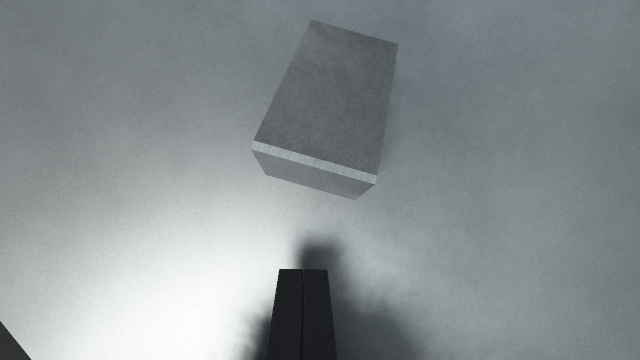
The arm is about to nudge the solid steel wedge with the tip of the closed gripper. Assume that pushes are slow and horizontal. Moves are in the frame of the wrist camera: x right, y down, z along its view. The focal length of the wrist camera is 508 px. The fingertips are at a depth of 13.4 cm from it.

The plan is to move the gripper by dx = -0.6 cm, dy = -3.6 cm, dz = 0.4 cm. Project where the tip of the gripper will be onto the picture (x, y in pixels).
(281, 158)

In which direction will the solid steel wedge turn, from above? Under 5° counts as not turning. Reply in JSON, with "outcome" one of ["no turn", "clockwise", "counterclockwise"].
{"outcome": "clockwise"}

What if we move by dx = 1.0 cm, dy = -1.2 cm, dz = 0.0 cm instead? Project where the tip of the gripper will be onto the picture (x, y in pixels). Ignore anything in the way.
(340, 248)

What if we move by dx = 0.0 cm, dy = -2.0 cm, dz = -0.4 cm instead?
(302, 219)
